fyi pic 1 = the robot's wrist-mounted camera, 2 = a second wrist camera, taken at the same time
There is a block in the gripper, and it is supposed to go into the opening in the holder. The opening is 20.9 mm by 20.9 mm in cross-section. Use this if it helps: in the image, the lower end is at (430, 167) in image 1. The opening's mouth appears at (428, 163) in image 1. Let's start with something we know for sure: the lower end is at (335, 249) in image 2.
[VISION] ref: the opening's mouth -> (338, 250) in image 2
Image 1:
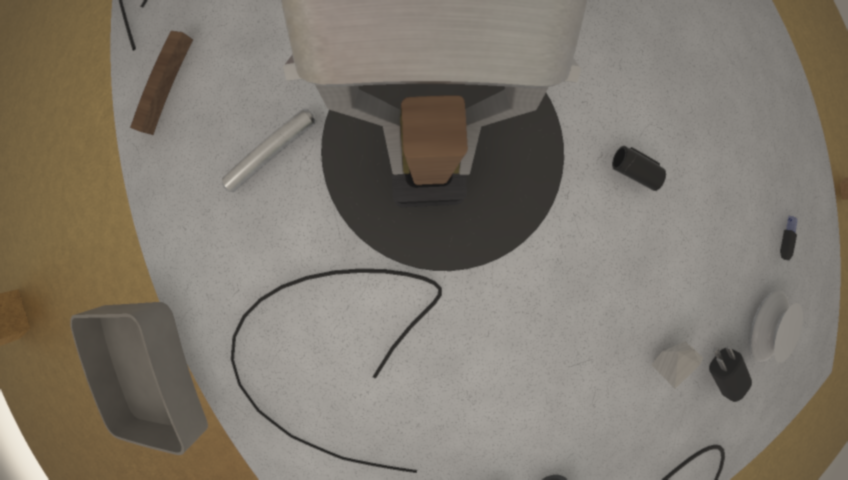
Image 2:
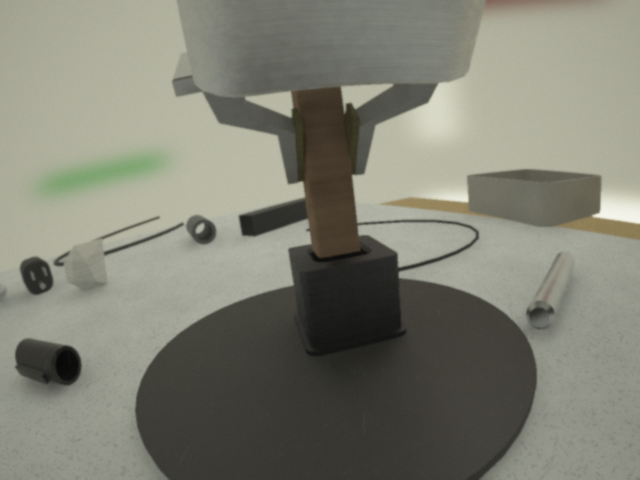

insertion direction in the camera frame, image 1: [0.00, -0.08, 1.00]
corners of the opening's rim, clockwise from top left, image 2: (308, 249), (355, 240), (372, 252), (317, 262)
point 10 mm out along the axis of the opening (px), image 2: (335, 226)
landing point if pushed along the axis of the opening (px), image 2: (335, 250)
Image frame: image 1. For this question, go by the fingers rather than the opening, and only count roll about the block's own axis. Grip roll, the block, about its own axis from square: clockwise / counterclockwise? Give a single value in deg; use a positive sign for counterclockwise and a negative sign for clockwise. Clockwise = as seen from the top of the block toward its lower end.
3
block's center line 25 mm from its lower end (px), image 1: (430, 159)
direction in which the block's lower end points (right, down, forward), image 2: [0.13, 0.96, 0.26]
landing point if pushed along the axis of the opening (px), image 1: (430, 167)
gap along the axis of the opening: 0.2 mm
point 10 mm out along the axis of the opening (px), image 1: (428, 160)
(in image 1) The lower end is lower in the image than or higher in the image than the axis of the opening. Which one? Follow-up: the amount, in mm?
1.8 mm lower
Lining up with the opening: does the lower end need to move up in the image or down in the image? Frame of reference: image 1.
up
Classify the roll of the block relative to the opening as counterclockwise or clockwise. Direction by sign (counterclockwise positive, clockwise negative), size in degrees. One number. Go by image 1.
0
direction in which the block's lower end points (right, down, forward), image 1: [0.00, -0.08, 1.00]
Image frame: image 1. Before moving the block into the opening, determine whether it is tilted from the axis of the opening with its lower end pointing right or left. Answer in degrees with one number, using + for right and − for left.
0
